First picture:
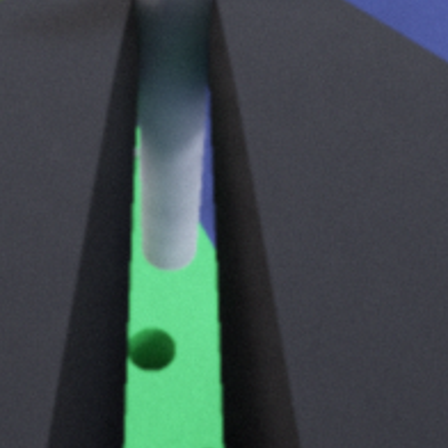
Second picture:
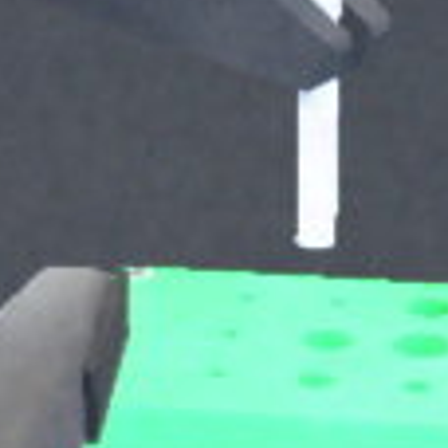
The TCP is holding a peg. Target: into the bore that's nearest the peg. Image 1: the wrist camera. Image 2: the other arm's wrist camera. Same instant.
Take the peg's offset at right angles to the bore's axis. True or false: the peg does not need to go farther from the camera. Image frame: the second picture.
False

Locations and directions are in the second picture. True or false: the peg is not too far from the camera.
True

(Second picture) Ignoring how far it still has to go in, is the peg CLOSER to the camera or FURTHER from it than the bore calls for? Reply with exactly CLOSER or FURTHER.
CLOSER
